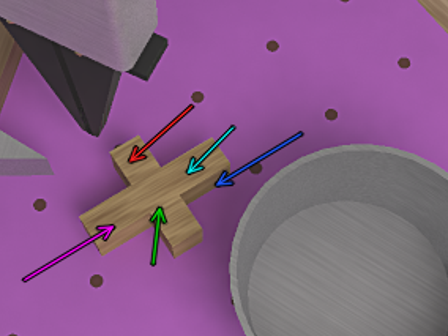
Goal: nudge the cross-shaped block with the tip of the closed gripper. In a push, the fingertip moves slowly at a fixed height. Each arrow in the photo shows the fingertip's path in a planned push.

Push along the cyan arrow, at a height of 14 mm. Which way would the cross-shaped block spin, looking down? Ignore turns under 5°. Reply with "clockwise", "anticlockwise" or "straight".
straight
